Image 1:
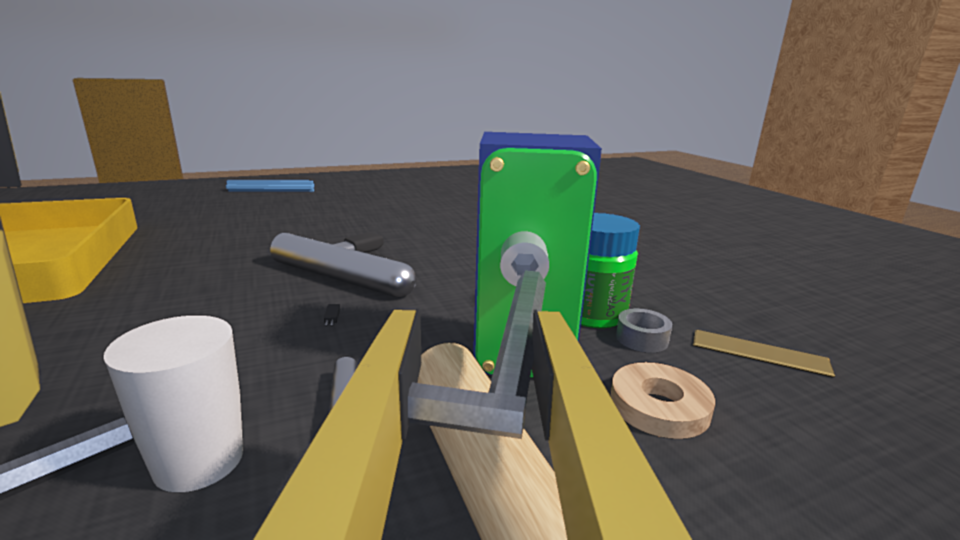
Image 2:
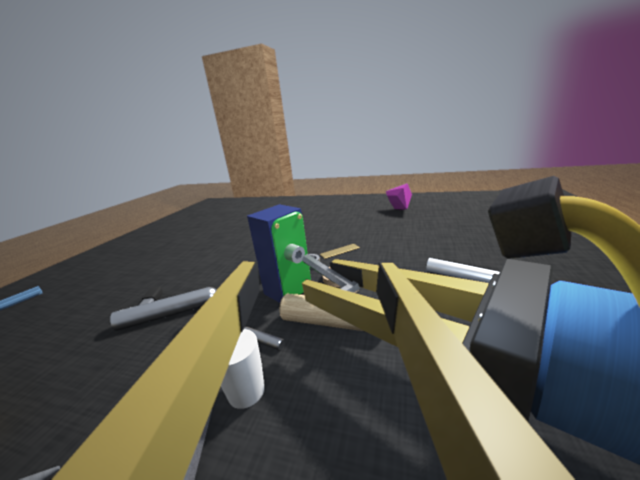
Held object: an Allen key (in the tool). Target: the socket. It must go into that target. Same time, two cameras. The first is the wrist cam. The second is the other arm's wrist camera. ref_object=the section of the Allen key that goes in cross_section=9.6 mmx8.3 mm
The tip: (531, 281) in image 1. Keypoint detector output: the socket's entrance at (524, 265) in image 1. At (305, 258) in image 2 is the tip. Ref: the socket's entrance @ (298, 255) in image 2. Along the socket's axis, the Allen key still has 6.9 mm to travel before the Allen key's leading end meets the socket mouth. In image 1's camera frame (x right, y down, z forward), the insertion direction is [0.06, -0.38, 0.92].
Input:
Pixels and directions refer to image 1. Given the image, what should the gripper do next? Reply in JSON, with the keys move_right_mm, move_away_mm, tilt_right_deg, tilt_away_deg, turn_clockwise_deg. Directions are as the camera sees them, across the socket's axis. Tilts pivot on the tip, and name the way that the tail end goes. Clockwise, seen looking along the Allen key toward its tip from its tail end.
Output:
{"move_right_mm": -2.0, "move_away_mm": -3.2, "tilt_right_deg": 9, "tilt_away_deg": -5, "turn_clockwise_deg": 1}

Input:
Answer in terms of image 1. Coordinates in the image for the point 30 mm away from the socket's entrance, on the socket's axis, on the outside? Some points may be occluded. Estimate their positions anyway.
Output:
(527, 302)

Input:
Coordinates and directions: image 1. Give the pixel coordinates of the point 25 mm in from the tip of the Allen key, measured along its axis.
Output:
(523, 321)

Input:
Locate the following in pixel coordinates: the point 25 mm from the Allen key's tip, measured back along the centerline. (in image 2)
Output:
(321, 268)

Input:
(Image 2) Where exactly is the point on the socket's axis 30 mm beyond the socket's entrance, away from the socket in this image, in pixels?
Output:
(320, 262)

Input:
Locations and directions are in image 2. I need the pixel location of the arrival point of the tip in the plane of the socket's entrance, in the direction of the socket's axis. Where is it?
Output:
(300, 256)

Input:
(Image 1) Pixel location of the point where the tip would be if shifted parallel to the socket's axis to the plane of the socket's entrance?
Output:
(531, 273)
